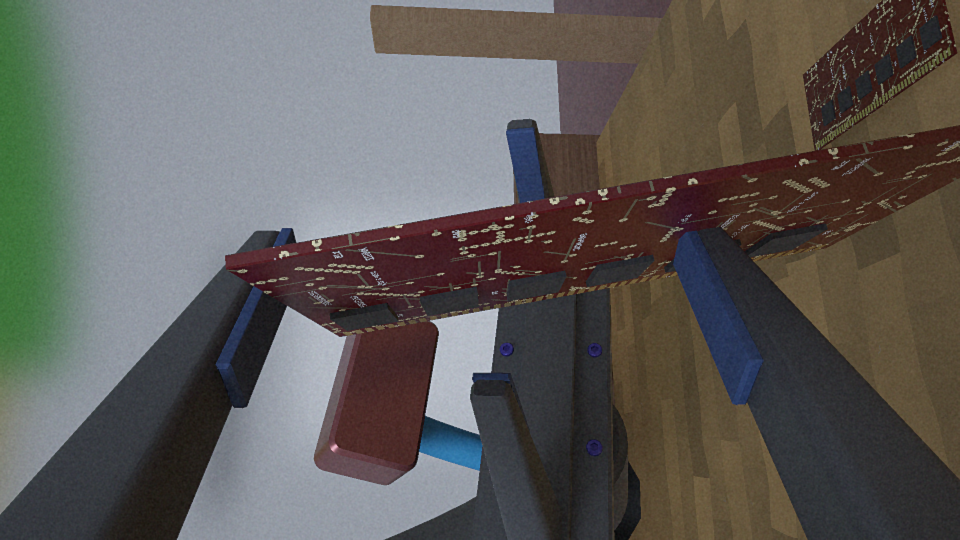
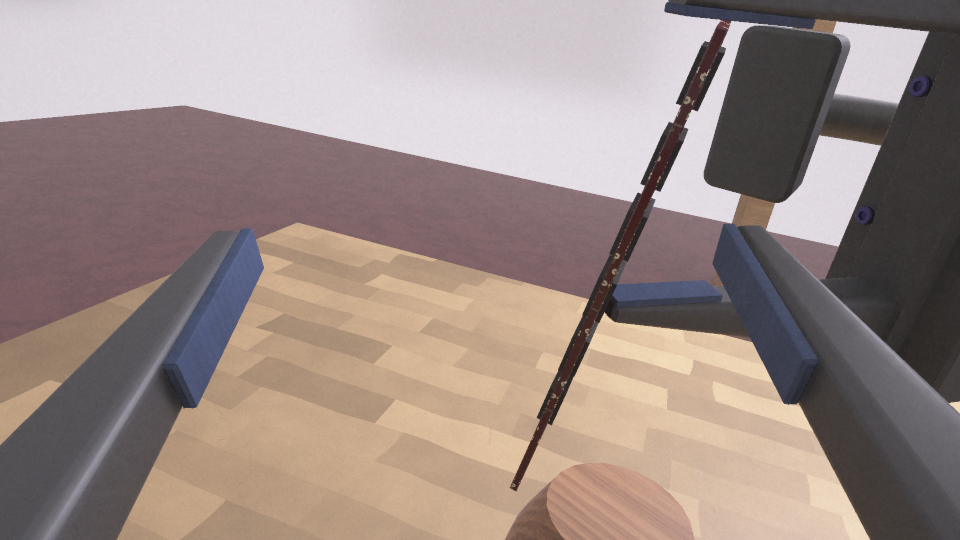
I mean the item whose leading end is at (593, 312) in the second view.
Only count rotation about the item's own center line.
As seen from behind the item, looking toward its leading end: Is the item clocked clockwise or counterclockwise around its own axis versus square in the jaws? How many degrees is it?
counterclockwise, 10 degrees
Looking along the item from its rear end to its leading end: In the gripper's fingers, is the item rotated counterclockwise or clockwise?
counterclockwise
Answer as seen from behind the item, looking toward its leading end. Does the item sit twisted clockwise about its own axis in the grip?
no
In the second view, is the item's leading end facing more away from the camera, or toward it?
toward
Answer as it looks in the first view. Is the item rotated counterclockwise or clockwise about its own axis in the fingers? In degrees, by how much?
counterclockwise, 10 degrees
